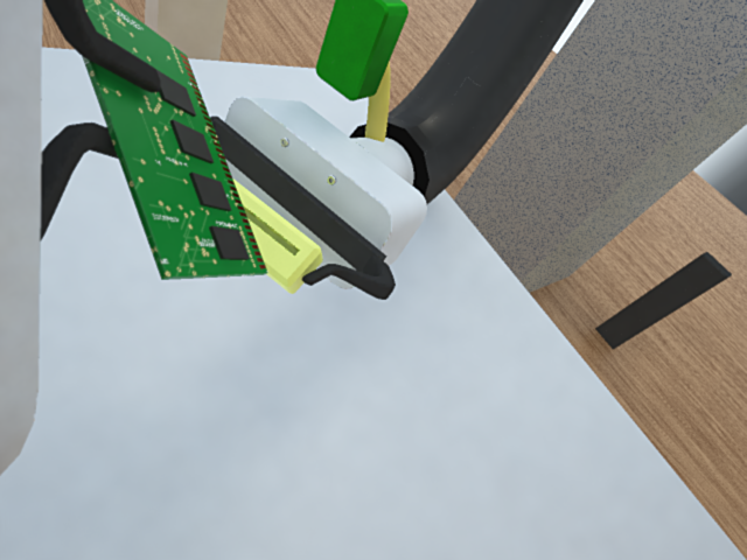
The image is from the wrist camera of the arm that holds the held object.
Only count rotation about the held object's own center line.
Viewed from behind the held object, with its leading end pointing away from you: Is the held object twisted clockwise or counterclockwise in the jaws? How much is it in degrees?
Counterclockwise, 23°

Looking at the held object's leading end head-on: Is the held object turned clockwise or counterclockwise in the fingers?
Clockwise

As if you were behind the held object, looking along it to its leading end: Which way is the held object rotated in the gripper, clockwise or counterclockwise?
Counterclockwise
